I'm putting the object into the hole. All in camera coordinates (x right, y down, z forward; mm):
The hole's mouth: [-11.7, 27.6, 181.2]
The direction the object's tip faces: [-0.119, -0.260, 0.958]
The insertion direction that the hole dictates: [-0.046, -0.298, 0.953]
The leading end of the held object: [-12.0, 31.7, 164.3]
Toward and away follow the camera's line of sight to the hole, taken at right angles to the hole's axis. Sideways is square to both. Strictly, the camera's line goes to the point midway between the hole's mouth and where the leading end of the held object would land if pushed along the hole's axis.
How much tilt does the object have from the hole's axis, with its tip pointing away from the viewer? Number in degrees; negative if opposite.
2

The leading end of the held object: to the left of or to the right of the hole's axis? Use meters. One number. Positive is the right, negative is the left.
-0.0012

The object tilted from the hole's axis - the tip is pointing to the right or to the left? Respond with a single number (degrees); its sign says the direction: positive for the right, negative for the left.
-4

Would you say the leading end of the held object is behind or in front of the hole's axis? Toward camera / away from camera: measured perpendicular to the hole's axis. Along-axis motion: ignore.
in front
